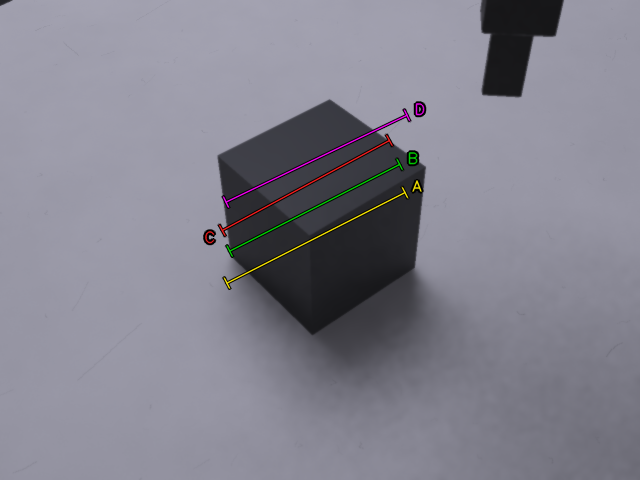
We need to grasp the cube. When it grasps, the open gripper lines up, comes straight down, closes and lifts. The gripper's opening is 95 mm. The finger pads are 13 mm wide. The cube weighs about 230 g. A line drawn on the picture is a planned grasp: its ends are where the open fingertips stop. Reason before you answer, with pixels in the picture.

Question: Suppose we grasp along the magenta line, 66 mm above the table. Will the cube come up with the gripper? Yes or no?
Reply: Open fingertips: (226, 202) and (406, 115)
Way in: clear.
Between the pads: nothing. They close 2 mm short of it.
Answer: No
